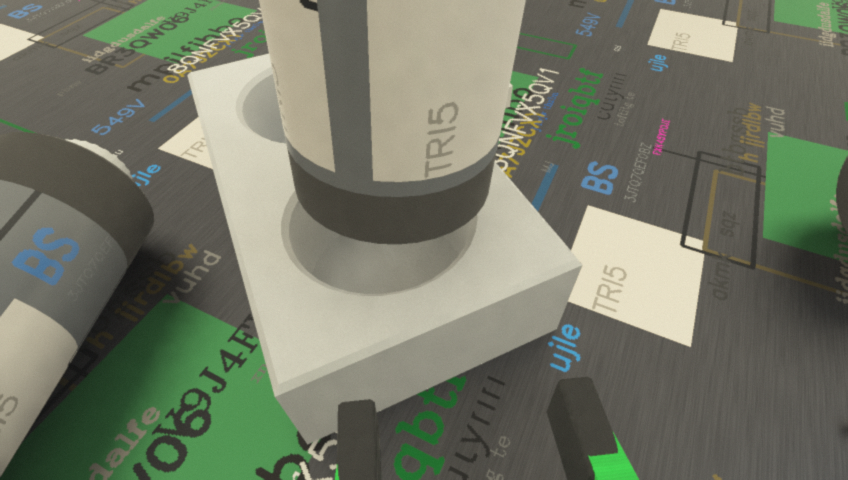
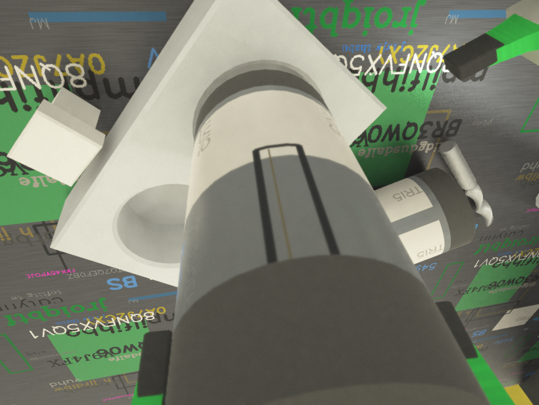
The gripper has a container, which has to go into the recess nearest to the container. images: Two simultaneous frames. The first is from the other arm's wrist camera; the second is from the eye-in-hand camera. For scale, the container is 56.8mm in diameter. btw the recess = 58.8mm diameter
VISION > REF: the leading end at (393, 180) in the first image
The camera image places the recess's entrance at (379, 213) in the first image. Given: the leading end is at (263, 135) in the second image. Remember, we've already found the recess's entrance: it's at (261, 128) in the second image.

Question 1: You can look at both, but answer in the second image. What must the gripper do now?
Tilt the container's rear end 5 deg right and 3 deg away from the camera, pivoting on its leading end. Move the container 5 mm away from the camera. Then push it straight in.
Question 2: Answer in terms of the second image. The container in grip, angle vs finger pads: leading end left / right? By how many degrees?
0 deg
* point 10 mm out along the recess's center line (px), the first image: (376, 191)
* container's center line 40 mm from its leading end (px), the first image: (393, 47)
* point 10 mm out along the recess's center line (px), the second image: (265, 139)
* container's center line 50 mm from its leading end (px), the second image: (279, 212)
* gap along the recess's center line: 15 mm
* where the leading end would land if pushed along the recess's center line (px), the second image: (257, 119)
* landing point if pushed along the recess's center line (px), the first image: (396, 214)
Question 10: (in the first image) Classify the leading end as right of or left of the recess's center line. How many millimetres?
right, 5 mm
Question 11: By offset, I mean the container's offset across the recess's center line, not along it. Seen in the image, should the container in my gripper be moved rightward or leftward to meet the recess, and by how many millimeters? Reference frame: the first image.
Leftward, 5 mm
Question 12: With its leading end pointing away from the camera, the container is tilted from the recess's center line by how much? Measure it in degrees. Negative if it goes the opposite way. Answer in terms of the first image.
-5
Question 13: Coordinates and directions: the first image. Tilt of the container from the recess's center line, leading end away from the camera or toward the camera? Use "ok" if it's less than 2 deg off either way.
toward
